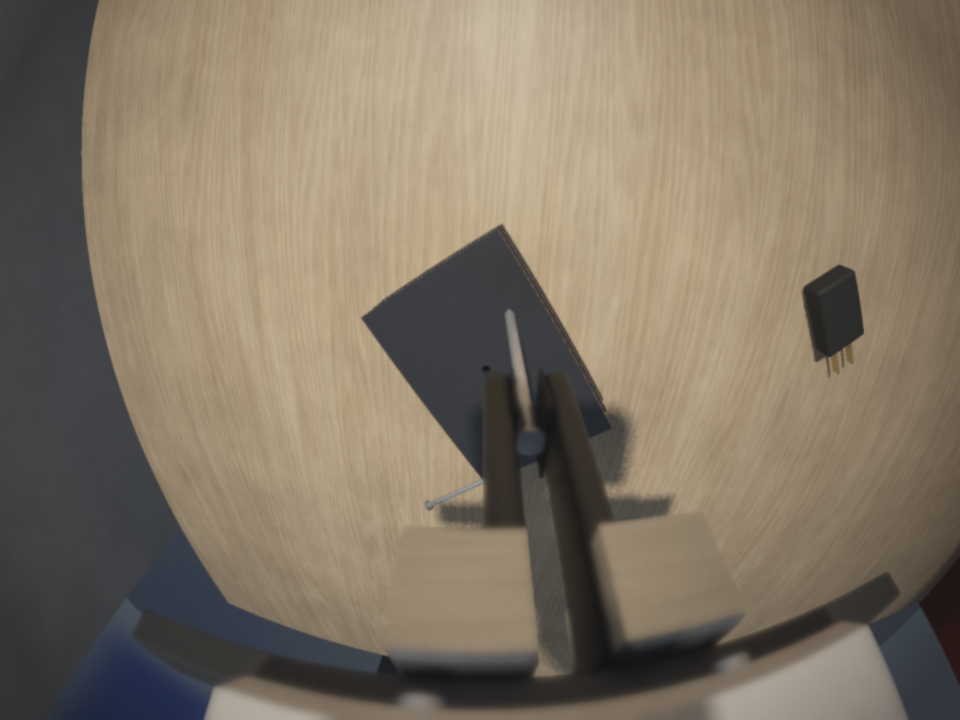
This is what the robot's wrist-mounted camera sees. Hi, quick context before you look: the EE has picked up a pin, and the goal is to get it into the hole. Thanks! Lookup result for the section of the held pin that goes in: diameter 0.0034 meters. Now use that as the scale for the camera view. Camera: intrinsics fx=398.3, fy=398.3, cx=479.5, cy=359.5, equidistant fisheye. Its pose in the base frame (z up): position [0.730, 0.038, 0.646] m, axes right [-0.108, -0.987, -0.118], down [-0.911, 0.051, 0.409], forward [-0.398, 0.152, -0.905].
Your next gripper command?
Tilt the pin's tail end 8° left and 4° towards the camera, pivoting on its tip. Shift the pin 3.8 mm left and 29.6 mm away from the camera. Then slide it straight in.
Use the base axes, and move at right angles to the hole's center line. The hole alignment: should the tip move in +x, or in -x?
-x
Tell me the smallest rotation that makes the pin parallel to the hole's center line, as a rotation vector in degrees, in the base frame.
[-6, 6, 0]
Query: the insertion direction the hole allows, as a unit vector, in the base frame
[0.00, 0.00, -1.00]
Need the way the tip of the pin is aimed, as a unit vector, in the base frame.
[0.10, 0.11, -0.99]
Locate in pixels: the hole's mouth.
x=486, y=369
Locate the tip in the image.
x=508, y=309
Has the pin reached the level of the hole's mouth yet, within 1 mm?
no
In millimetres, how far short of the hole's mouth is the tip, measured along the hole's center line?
4.6 mm
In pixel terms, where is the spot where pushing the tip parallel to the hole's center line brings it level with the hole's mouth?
x=509, y=306
